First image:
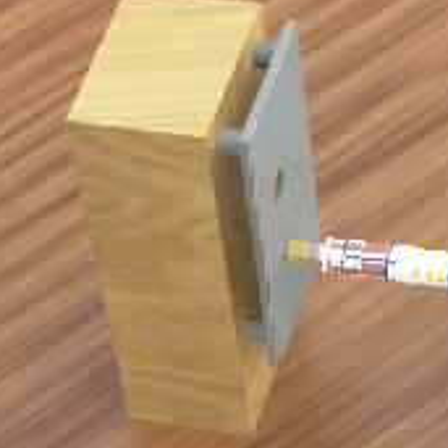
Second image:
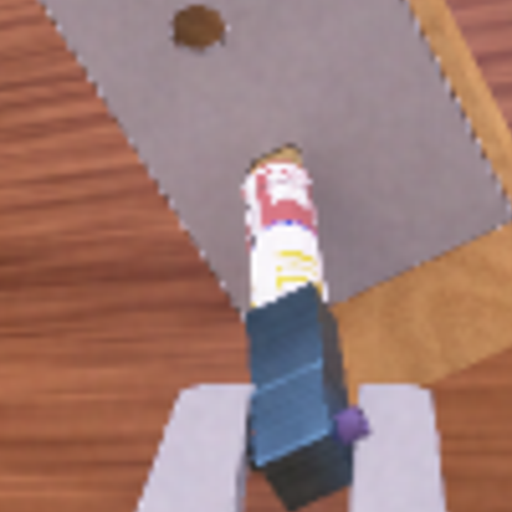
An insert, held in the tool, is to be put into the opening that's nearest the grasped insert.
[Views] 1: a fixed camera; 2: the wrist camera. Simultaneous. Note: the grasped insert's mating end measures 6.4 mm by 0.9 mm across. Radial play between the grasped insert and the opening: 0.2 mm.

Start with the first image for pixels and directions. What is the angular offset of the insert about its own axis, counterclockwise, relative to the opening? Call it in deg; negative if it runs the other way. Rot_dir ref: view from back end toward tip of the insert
0.0

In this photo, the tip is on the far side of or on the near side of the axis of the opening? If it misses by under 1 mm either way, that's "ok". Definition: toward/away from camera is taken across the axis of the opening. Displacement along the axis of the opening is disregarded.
ok

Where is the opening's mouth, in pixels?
[287, 249]

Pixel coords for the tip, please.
[288, 248]

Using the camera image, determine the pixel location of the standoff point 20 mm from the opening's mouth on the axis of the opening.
[376, 261]

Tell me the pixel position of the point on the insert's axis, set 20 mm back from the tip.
[376, 260]

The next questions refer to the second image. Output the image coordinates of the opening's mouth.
[272, 157]

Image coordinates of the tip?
[273, 157]

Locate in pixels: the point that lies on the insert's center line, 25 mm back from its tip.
[285, 260]

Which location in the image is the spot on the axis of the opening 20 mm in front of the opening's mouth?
[281, 238]

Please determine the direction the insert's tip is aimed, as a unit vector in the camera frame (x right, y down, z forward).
[-0.13, -0.52, 0.85]

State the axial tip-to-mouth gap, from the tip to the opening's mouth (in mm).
0.2

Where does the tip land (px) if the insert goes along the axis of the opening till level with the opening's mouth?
[273, 157]

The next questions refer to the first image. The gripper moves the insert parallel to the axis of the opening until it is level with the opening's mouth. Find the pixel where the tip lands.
[287, 248]

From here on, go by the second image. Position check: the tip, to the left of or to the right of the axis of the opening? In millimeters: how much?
0.1 mm right
